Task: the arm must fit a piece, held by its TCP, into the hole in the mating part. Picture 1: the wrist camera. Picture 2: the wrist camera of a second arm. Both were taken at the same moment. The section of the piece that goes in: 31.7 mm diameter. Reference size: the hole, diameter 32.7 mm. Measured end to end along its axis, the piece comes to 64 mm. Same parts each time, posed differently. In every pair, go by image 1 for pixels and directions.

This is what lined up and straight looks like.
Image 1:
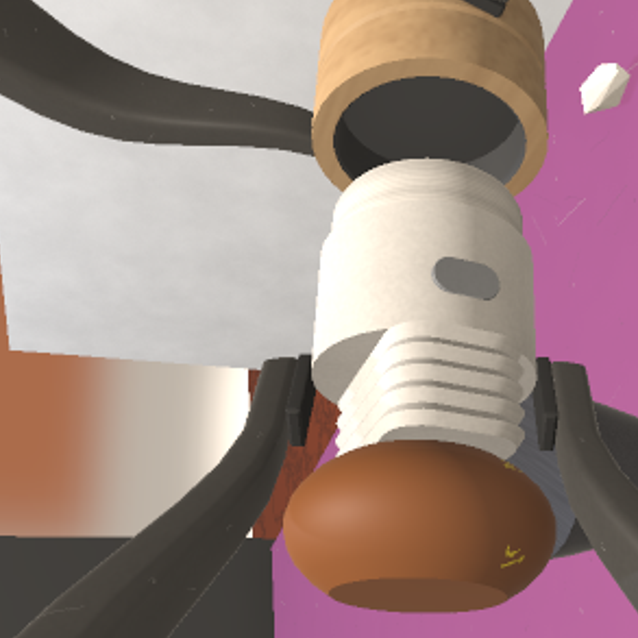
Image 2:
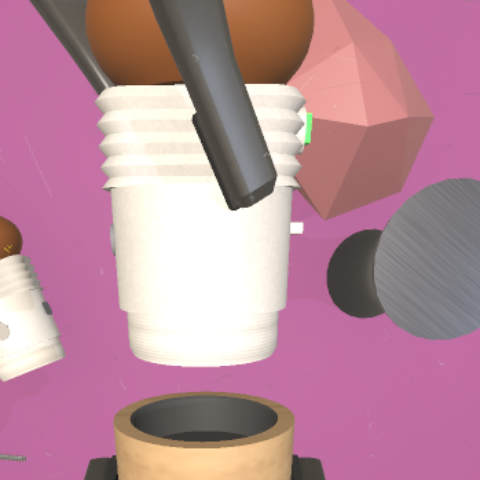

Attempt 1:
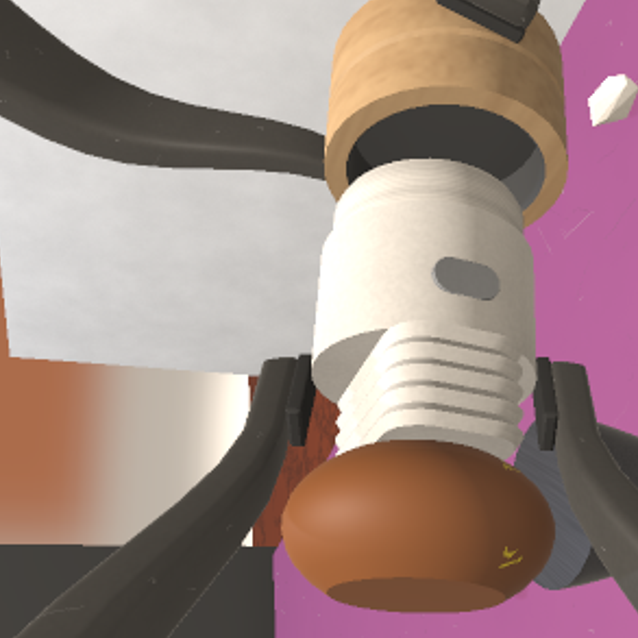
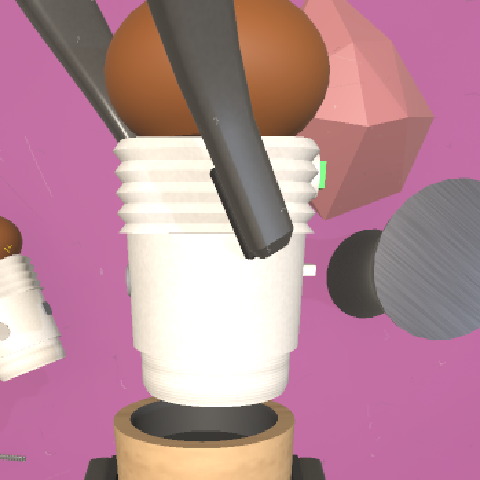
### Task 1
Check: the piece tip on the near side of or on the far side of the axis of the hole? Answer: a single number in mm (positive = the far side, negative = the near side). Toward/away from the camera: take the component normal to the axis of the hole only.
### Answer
1.8
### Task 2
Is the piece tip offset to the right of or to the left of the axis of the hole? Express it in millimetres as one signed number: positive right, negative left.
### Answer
-2.6
